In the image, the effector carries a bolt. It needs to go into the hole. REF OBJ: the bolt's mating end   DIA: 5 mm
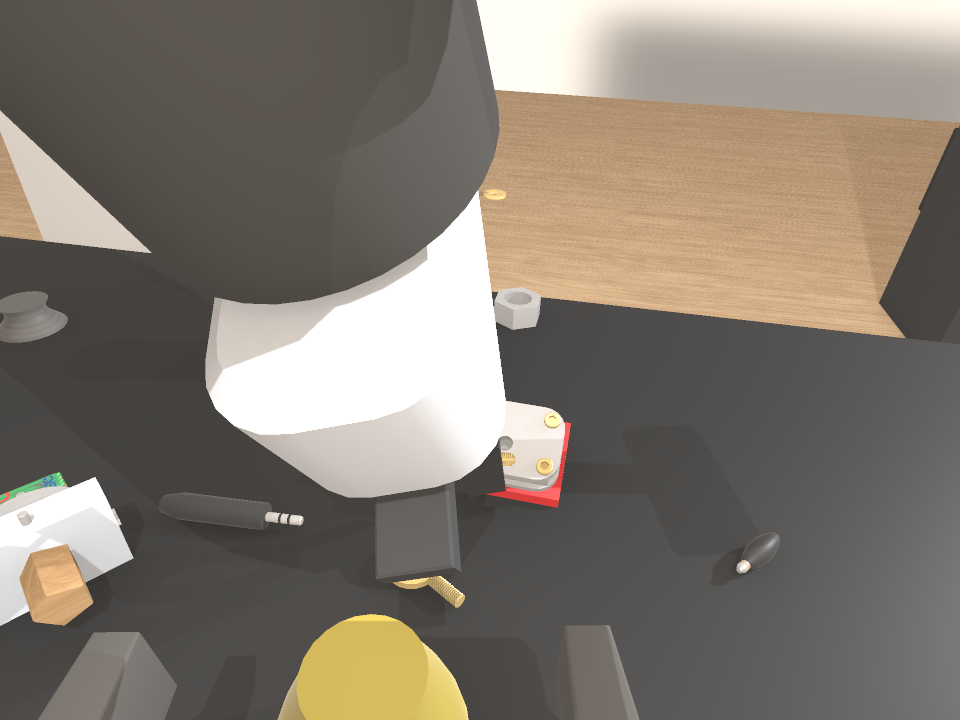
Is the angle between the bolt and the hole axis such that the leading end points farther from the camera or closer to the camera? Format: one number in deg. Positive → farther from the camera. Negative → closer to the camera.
+15
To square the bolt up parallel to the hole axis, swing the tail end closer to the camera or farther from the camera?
farther
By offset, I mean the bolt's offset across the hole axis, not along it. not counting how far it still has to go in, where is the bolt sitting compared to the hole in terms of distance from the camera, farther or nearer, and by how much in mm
nearer, 8.3 mm
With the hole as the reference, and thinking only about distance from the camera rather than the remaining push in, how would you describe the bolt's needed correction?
Further from the camera
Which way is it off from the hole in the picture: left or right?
Right
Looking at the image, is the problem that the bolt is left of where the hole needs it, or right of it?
It's right of it.
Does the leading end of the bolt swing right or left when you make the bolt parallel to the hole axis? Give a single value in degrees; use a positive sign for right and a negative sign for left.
-26
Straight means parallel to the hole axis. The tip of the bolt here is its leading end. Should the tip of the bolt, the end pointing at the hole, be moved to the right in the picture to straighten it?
No
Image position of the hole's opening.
(505, 443)
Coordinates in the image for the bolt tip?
(510, 459)
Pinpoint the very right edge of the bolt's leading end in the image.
(515, 458)
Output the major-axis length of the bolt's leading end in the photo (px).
13 px
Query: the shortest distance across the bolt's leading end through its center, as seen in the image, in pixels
11 px
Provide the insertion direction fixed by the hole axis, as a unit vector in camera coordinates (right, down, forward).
[0.07, 0.49, 0.87]
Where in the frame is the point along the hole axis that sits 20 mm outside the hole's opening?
(502, 422)
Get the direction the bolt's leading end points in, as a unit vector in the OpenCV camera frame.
[0.48, 0.17, 0.86]
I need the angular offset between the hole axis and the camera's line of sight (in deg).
22°
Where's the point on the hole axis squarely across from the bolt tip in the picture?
(504, 439)
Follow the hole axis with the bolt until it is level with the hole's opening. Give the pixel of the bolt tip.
(510, 463)
